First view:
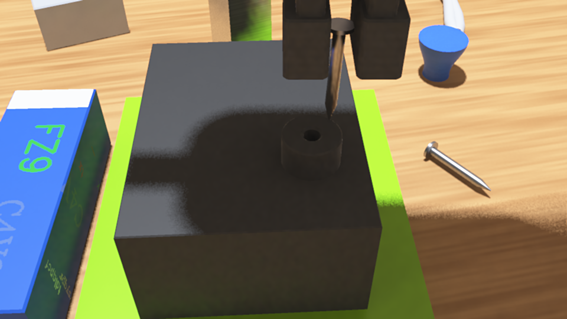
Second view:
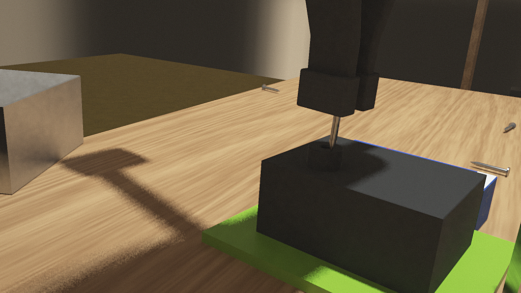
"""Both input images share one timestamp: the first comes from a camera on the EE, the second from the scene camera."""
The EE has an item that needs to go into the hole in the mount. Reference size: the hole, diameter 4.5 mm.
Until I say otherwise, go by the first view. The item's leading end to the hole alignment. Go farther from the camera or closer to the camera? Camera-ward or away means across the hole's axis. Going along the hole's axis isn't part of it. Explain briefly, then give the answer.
The first view: bottom at (329, 118), hole at (311, 133)
The second view: bottom at (331, 151), hole at (326, 146)
Let g be the gap along the axis, d the offset away from the first view's camera, and s the offset to the right in the first view
s ≈ 4.1 mm
In the first view it looks 4.0 mm out along the axis: 0.75 g + 0.66 d - 0.01 s = 4.0
In the second view it looks -1.8 mm out along the axis: 0.96 g - 0.17 d - 0.24 s = -1.8
Solving: g = 0.2 mm, d = 5.9 mm
=> closer

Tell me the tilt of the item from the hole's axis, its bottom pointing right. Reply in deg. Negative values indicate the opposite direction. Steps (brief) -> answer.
Bottom at (329, 118)
20 mm back along its center line: (337, 49)
If it were straight, that would be at (333, 53)
The difference has a component of 3.7 px right
At about 4.28 px/mm, that's 3.7 / 4.28 = 0.9 mm
Its back end leans asin(0.9 / 20) = 3° that way, so its bottom points left
=> -3

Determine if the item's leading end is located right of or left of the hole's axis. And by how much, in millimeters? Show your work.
Bottom at (329, 118), hole at (311, 133)
Gap along the axis ≈ 0.2 mm
Pushed straight in, it lands at (329, 119)
Its miss has a component of 16.3 px right
Scale that way ≈ 3.95 px/mm
Offset = 16.3 / 3.95 = 4.1 mm
=> right, 4.1 mm

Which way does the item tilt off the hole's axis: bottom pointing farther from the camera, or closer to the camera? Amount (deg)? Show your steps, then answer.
Bottom at (329, 118)
20 mm back along its center line: (337, 49)
If it were straight, that would be at (333, 53)
The difference has a component of 4.1 px farther from the camera
At about 2.4 px/mm, that's 4.1 / 2.4 = 1.7 mm
Its back end leans asin(1.7 / 20) = 5° that way, so its bottom points closer to the camera
=> closer, 5°

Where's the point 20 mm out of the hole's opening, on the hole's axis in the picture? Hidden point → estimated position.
(314, 67)

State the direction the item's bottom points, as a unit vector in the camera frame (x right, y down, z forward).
[-0.05, 0.77, 0.64]

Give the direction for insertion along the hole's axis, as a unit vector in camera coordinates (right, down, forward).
[0.00, 0.72, 0.70]

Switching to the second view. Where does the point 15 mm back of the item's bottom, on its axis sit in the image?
(336, 118)

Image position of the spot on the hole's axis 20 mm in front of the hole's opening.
(331, 101)

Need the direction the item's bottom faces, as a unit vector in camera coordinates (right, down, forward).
[-0.10, 0.91, 0.40]

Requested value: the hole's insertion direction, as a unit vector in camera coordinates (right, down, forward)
[-0.07, 0.95, 0.31]

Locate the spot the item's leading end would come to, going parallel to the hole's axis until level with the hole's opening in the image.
(331, 152)

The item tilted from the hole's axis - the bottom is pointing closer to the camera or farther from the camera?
farther
